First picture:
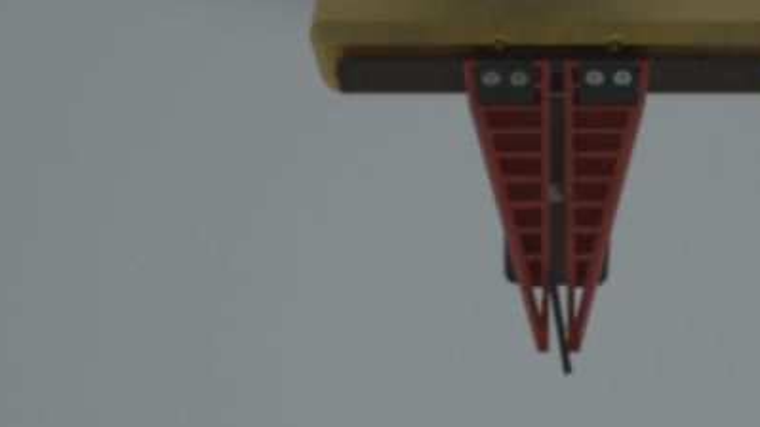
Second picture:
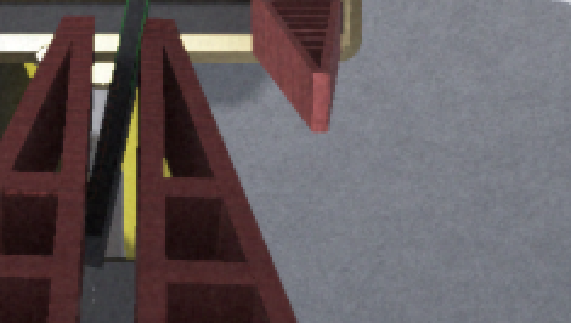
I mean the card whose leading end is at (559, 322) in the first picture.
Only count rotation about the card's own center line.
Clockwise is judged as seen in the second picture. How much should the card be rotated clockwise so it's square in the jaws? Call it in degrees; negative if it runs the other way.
-9
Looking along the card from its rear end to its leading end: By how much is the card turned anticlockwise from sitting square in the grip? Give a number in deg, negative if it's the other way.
-9
